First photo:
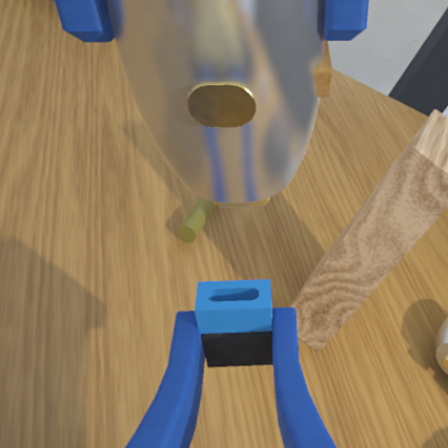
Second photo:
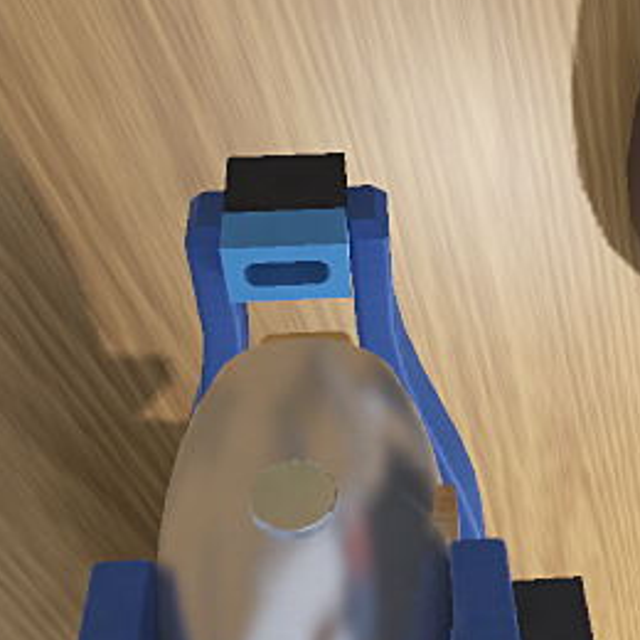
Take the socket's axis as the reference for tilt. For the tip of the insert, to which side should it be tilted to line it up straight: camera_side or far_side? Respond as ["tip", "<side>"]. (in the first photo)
["tip", "camera_side"]
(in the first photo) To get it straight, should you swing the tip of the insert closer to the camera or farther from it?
closer
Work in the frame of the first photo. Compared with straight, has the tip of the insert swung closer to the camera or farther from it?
farther
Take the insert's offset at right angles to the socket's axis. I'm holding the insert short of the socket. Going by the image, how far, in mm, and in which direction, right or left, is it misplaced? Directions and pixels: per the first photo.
4 mm, right
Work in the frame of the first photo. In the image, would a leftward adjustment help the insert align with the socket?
Yes
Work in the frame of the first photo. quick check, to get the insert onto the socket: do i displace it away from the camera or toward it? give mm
toward the camera, 6 mm
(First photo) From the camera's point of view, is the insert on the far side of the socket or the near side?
The far side
